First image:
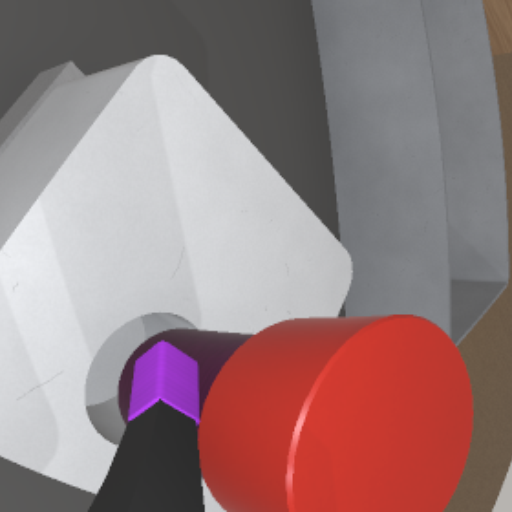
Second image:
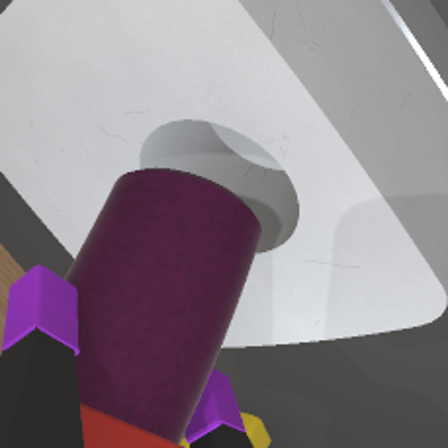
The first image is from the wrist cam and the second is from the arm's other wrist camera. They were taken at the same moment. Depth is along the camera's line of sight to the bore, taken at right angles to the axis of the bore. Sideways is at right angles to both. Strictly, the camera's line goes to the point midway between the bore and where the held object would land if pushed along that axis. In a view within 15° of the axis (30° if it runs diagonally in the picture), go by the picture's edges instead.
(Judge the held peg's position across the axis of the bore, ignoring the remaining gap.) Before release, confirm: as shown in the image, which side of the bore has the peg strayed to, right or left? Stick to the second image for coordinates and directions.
Left
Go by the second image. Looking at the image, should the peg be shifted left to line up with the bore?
No
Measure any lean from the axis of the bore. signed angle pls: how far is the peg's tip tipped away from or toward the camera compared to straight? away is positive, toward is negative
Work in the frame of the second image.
-10°
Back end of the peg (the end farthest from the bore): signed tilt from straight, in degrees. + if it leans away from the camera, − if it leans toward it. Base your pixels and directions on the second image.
10°
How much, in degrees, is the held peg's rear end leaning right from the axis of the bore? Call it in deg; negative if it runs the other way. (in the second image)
13
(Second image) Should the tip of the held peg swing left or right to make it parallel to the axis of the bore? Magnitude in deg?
Right, 13°
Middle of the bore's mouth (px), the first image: [152, 382]
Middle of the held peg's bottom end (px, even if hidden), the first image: [177, 390]
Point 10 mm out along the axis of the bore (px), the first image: [177, 396]
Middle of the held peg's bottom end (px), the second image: [189, 207]
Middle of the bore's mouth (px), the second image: [215, 192]
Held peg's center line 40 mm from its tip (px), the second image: [102, 394]
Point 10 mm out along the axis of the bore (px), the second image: [191, 225]
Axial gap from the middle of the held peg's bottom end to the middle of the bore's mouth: 0.67 cm
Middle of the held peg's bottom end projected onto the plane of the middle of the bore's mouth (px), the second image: [204, 186]
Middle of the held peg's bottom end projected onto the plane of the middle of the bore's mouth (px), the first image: [160, 381]
